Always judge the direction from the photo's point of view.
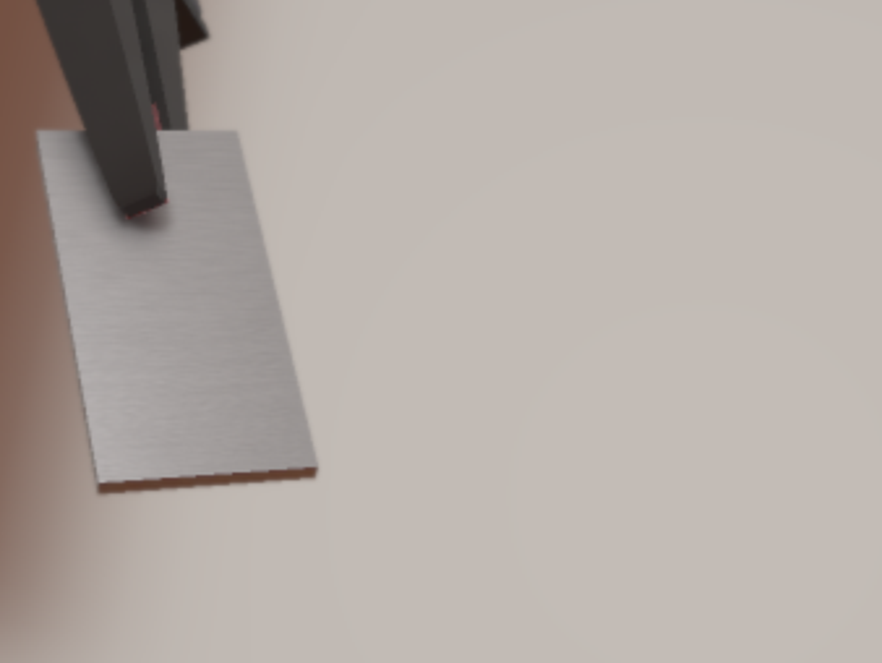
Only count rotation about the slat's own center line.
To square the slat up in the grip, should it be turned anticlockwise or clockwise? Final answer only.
anticlockwise
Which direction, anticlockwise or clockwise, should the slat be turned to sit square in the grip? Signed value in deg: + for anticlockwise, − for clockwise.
+30.0
